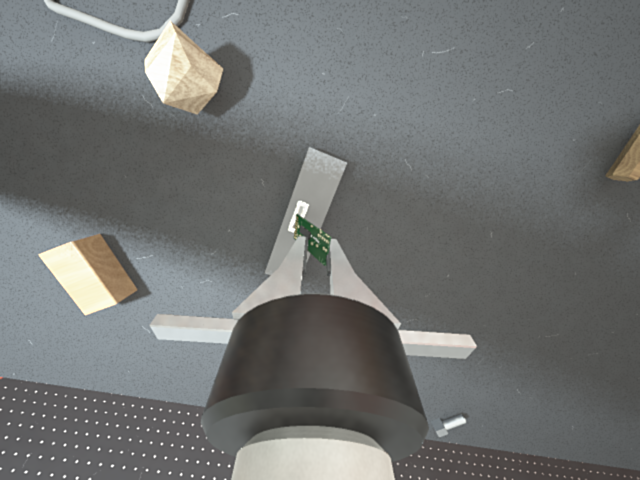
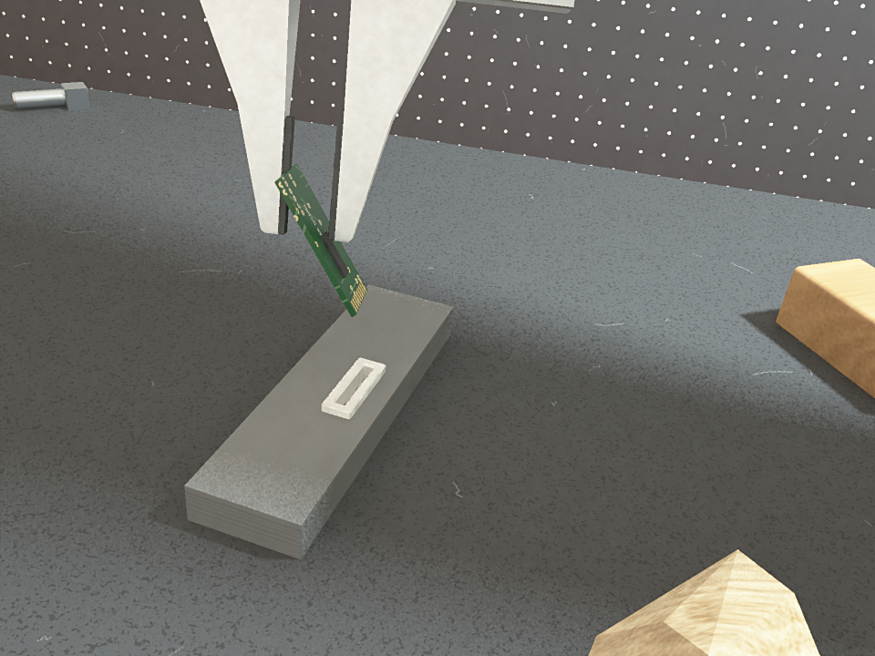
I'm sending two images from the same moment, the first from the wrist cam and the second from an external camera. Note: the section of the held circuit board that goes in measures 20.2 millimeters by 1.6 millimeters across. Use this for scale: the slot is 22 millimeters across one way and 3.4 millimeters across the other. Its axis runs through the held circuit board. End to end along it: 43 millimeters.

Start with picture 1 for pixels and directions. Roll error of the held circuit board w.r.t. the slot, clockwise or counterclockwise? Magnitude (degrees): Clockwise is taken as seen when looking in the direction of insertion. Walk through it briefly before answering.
Across its tip, its midline runs from [294, 238] to [296, 213]
Matched to the slot, that would run from [291, 238] to [299, 213]
So it's rolled about 16° counterclockwise
Final answer: 16° counterclockwise

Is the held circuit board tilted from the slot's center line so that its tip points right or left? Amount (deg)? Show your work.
Tip at [295, 226]
30 mm back along its center line: [316, 242]
If it were straight, that would be at [292, 236]
The difference has a component of 24.0 px right
At about 1.54 px/mm, that's 24.0 / 1.54 = 15.6 mm
Its tail end leans asin(15.6 / 30) = 31° that way, so its tip points left
Final answer: 31° left

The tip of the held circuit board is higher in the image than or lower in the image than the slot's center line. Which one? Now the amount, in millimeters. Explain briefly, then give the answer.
Tip at [295, 226], slot at [298, 217]
Gap along the axis ≈ 28.6 mm
Pushed straight in, it lands at [297, 218]
Its miss has a component of 1.1 px down in the image
Scale that way ≈ 1.11 px/mm
Offset = 1.1 / 1.11 = 1.0 mm
Final answer: 1.0 mm lower

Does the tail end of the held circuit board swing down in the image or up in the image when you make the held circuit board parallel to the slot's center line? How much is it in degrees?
11° up

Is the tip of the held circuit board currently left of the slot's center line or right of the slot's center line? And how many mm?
0.4 mm left
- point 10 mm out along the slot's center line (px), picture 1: [297, 220]
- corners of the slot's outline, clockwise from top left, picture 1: [300, 205], [304, 206], [295, 229], [292, 228]
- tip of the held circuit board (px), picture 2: [359, 303]
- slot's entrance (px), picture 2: [354, 383]
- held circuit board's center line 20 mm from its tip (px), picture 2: [326, 244]
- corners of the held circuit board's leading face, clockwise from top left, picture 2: [363, 292], [367, 290], [356, 315], [351, 317]
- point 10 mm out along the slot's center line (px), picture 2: [356, 357]
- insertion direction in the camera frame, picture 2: [-0.09, 0.84, 0.53]
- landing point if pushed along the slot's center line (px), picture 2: [356, 381]
